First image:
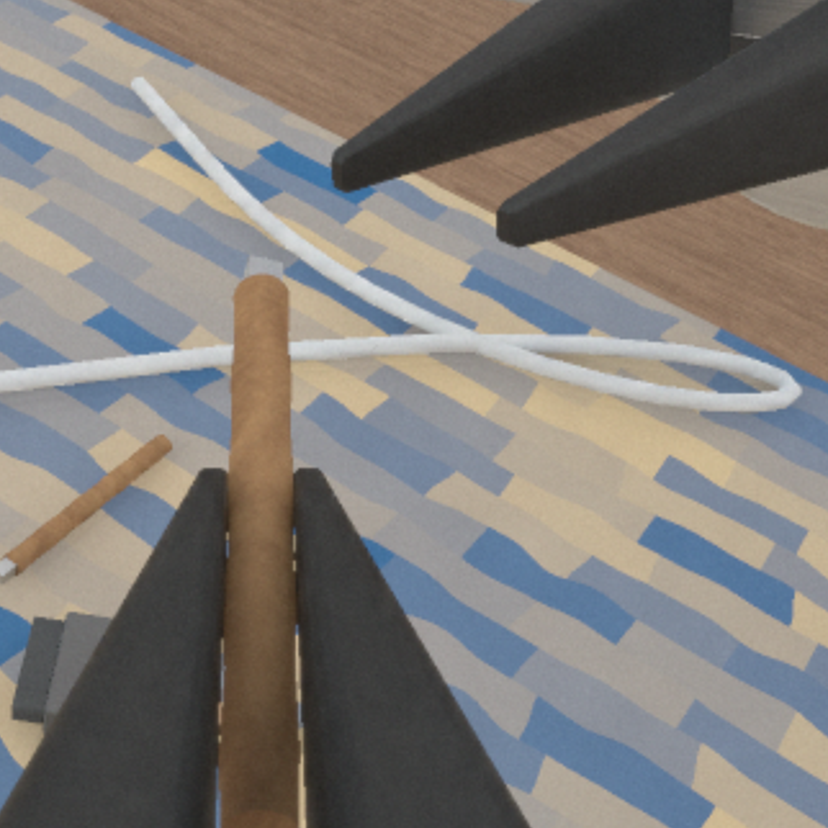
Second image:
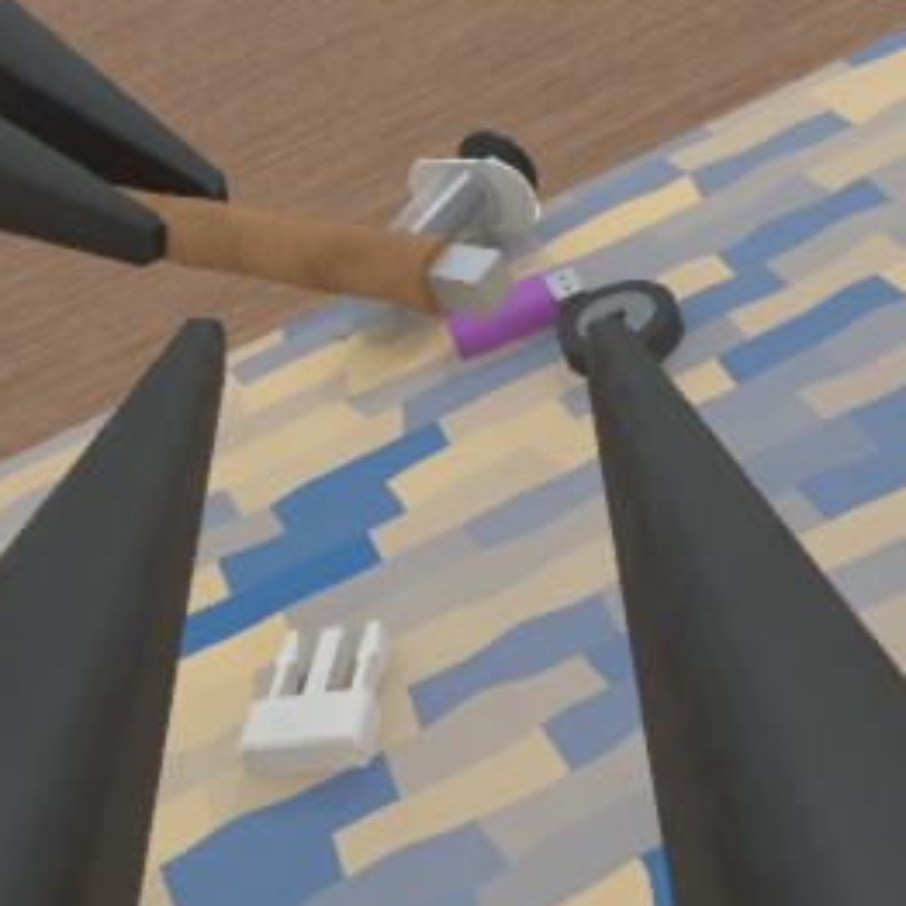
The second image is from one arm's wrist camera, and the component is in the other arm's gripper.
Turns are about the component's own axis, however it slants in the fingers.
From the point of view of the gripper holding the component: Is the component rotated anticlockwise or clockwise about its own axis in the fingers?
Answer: Clockwise
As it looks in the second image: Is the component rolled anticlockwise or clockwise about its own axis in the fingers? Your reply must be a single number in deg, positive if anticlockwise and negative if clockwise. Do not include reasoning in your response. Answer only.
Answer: +15
